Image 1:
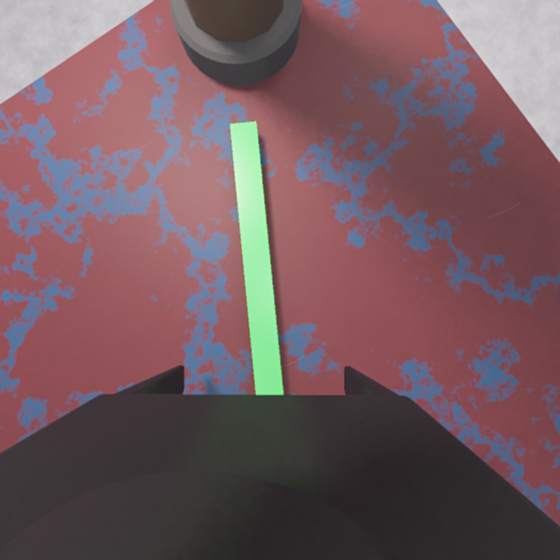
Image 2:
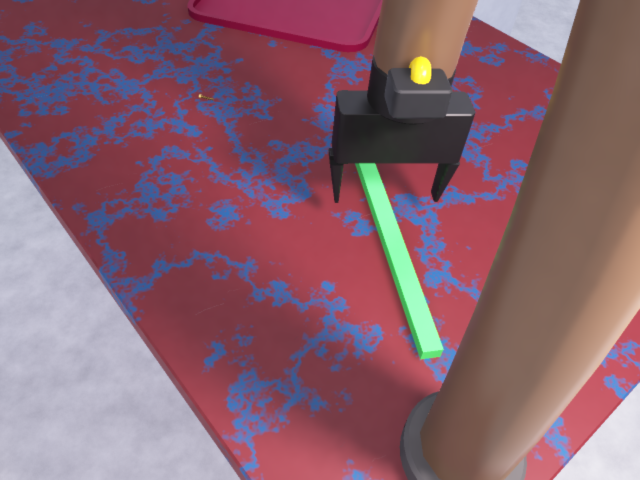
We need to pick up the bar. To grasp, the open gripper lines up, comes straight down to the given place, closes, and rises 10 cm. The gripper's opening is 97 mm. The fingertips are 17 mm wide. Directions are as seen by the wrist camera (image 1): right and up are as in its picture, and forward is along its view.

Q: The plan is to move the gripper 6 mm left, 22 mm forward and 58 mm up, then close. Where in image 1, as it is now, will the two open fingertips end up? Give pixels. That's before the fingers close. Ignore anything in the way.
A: [188, 283] and [326, 283]

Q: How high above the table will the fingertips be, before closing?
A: 5 mm

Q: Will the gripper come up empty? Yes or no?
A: No
